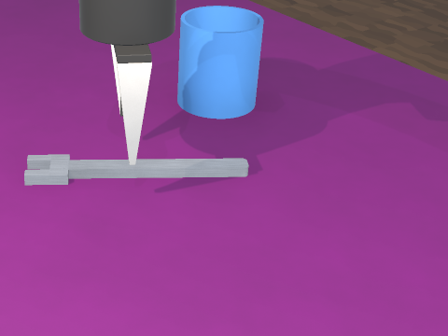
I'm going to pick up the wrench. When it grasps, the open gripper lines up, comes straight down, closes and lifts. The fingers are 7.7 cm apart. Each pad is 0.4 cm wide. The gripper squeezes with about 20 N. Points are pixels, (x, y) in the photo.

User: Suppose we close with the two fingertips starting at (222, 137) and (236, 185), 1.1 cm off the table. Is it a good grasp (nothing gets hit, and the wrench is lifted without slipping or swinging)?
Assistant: No.
